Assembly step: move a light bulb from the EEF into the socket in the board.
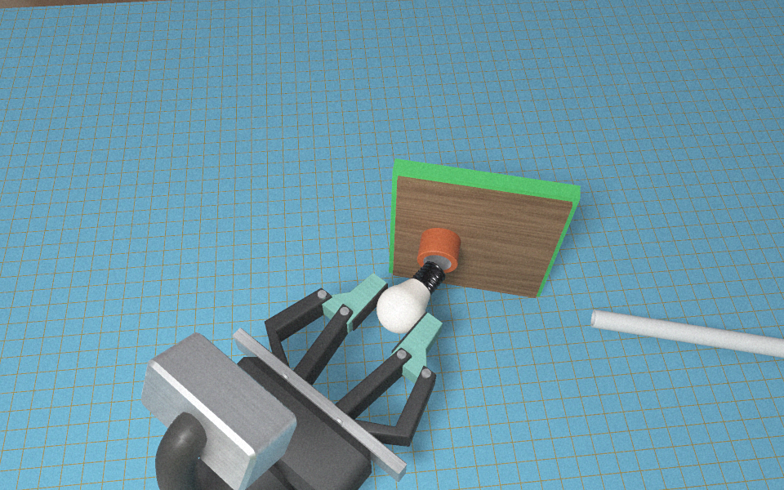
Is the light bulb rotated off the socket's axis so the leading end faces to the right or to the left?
right
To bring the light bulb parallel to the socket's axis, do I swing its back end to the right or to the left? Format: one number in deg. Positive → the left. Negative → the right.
-29.2
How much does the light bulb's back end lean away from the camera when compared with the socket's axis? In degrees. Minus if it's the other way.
2.0
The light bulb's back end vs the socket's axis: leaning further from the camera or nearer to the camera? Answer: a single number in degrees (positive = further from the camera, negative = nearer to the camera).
2.0
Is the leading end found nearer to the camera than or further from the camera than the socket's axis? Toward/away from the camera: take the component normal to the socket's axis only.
further
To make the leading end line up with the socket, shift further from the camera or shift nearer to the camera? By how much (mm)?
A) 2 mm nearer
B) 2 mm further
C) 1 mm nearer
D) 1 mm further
A
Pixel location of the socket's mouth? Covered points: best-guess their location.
(437, 262)
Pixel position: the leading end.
(435, 270)
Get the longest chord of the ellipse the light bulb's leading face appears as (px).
25
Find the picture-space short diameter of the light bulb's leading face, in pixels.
11
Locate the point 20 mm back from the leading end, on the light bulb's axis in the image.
(412, 296)
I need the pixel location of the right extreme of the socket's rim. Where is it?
(451, 265)
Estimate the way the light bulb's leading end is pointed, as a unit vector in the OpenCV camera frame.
[0.63, -0.66, 0.41]
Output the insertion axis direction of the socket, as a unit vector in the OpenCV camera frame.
[0.17, -0.83, 0.54]
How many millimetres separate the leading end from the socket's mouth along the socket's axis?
3 mm
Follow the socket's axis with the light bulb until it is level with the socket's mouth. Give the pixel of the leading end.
(436, 265)
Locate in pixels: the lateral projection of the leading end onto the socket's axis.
(436, 268)
